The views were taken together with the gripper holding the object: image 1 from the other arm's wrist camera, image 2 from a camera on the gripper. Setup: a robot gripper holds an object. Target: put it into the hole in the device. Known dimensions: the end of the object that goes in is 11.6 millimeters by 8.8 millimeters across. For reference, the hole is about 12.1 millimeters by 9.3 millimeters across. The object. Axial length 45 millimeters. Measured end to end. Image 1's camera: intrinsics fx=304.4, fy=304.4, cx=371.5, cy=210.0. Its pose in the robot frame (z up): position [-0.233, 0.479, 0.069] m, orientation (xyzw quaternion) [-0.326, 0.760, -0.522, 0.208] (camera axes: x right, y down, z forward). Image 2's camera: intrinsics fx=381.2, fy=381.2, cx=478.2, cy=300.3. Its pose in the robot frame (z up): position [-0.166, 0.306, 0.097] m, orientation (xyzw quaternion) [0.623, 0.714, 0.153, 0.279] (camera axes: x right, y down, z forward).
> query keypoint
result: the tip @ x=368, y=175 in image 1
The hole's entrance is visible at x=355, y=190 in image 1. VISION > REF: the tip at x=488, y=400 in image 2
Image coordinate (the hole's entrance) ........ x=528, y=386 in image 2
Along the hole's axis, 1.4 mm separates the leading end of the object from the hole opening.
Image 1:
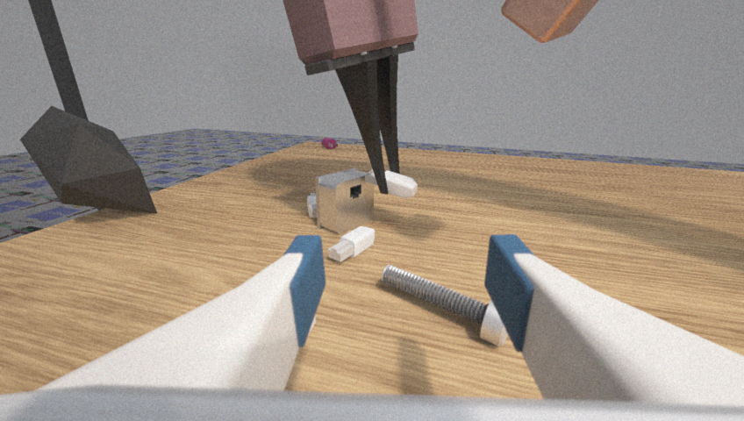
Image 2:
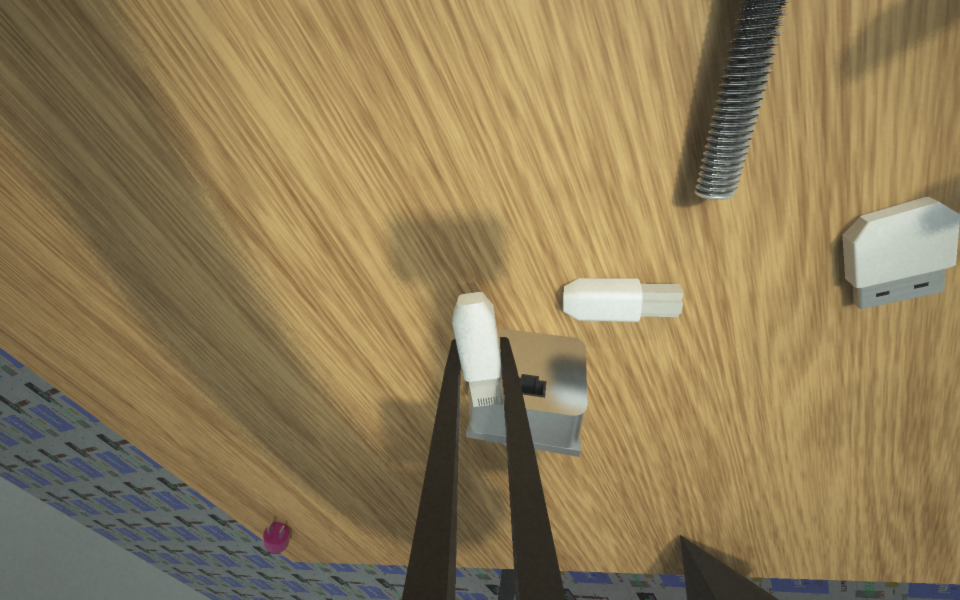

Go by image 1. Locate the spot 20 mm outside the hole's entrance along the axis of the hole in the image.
x=373, y=195

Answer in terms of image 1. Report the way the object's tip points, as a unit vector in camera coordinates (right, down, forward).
[-0.85, -0.32, 0.42]

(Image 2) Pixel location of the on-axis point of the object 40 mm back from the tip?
x=472, y=311

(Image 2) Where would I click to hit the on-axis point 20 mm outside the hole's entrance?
x=531, y=350

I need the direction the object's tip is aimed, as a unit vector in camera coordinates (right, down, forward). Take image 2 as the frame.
[0.15, 0.89, 0.44]

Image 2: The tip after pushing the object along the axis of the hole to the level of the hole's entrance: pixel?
x=488, y=402

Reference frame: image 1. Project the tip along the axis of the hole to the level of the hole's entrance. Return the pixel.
x=367, y=175

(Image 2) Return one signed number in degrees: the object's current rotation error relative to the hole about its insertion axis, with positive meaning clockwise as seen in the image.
-12.3

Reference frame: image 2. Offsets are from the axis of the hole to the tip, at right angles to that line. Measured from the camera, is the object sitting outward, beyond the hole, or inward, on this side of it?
Inward

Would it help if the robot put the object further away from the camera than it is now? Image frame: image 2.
Yes

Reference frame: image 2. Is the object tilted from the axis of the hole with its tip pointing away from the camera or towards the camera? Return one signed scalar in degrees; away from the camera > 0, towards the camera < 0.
-8.2

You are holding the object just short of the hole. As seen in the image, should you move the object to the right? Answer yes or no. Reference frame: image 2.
Yes

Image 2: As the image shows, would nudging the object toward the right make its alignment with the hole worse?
No

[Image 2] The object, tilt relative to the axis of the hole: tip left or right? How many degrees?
Right, 8.5°

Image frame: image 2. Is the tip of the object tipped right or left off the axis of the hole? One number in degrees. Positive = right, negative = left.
8.5

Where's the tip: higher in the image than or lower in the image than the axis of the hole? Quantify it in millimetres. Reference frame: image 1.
Higher, 16 mm

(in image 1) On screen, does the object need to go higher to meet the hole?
No
